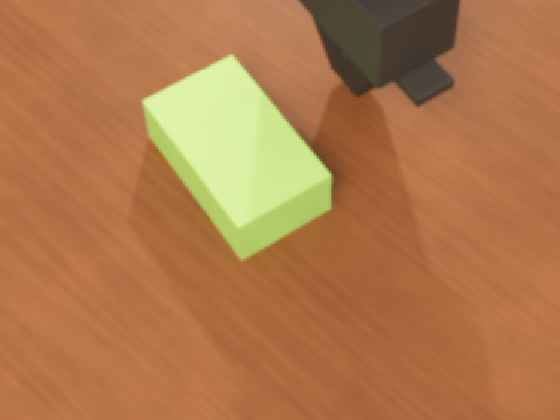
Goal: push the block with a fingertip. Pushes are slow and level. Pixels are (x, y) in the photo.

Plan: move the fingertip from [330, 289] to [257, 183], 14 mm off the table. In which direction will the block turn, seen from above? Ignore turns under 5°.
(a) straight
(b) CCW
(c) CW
a
